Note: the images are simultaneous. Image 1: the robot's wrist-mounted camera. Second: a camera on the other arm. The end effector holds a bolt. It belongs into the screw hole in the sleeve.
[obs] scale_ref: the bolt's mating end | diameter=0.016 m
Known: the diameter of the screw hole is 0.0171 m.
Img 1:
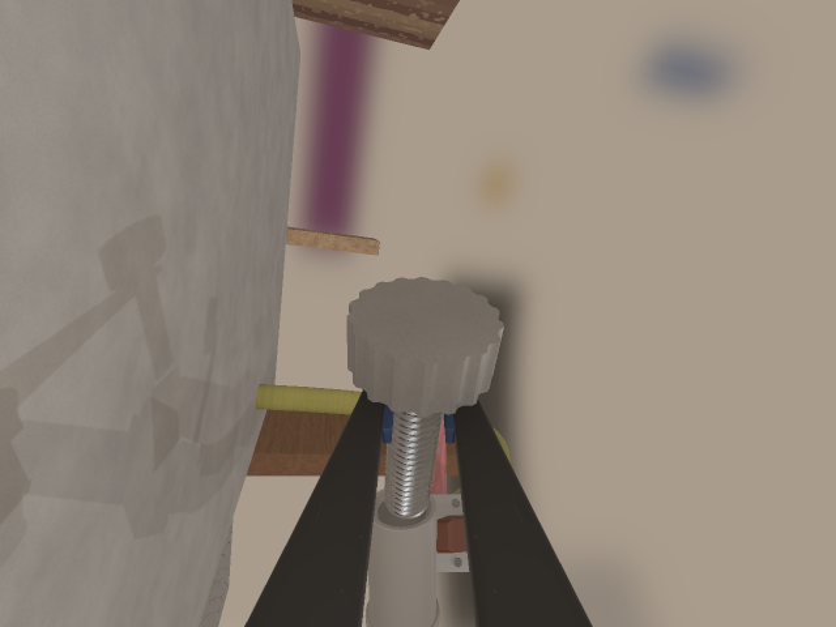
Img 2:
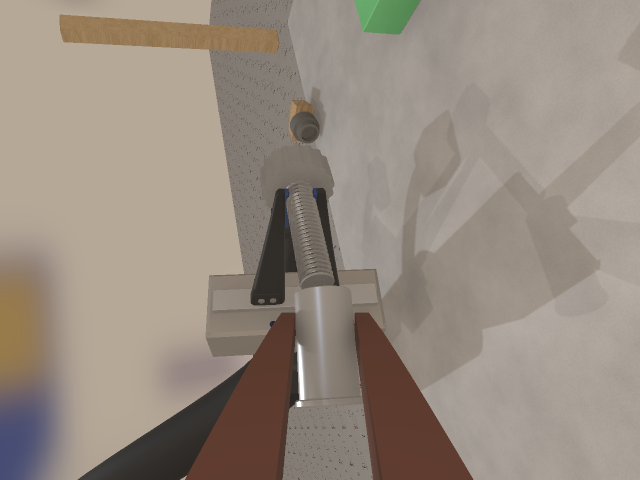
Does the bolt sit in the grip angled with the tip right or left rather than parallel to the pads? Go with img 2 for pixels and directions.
right

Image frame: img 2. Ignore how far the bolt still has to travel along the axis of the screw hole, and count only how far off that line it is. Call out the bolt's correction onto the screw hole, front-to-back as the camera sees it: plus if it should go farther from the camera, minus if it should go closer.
-2.0 mm

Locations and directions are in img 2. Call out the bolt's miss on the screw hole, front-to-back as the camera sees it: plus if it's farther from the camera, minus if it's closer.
+2.0 mm

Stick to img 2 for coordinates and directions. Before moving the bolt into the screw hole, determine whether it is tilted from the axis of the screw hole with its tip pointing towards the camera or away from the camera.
towards

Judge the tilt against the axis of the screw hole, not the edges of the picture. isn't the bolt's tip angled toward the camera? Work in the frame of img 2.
yes

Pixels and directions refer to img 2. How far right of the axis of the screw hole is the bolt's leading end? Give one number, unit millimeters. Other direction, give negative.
-1.9

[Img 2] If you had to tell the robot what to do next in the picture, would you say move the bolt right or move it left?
I'd say move it right.

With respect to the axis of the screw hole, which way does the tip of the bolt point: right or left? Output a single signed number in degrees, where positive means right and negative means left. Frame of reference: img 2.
6.4

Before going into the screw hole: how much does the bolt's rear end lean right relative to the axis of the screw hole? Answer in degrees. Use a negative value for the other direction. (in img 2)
-6.4
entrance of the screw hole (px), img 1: (401,505)
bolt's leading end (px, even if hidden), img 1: (406,498)
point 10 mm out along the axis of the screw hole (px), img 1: (401,479)
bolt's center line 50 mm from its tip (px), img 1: (417,391)
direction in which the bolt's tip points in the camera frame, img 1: [-0.08, 0.84, 0.54]
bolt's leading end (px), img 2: (317,284)
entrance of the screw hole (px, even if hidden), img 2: (322,292)
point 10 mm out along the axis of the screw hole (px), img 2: (321,270)
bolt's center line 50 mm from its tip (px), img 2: (301,205)
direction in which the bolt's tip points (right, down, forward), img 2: [0.17, 0.74, -0.65]
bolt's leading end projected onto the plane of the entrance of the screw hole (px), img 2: (318,294)
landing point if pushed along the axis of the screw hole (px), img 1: (406,509)
